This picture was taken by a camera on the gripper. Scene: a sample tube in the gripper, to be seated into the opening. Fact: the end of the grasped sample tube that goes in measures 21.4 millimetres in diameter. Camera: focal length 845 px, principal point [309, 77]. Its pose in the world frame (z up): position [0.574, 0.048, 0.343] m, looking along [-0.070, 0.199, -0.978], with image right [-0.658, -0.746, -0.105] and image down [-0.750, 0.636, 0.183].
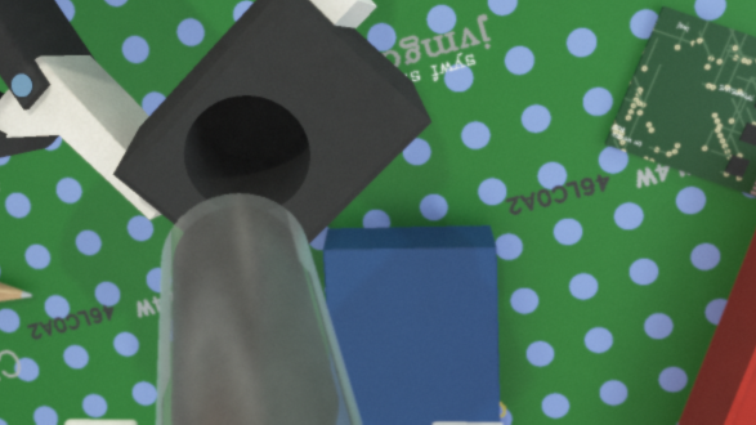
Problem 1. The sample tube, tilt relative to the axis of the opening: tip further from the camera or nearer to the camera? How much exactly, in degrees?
Nearer, 1°
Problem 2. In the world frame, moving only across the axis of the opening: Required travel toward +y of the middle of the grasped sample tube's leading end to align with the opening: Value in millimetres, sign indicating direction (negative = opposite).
-3.4
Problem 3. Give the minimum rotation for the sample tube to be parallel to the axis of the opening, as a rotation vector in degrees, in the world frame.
[-4, 7, 0]
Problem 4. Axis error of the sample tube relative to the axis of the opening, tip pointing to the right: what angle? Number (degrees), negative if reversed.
-8
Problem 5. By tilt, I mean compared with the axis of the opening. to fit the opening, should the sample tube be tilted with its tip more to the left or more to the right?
right
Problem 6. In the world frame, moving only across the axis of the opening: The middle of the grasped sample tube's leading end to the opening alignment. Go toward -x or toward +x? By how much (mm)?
+x, 3.6 mm
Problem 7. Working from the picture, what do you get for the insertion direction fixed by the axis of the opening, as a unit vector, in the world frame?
[0.14, 0.03, -0.99]
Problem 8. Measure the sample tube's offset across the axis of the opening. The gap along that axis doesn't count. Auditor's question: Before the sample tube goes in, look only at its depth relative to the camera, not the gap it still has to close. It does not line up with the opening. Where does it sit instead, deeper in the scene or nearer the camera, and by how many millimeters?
Deeper in the scene, 5.0 mm
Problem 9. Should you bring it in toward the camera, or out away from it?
In toward the camera
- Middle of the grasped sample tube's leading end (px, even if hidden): [235, 257]
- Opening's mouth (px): [247, 155]
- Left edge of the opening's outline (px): [184, 146]
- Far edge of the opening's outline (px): [238, 213]
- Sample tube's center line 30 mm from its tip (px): [253, 391]
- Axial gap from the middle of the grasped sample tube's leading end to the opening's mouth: 28.4 mm
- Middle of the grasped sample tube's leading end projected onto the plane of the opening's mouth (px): [247, 182]
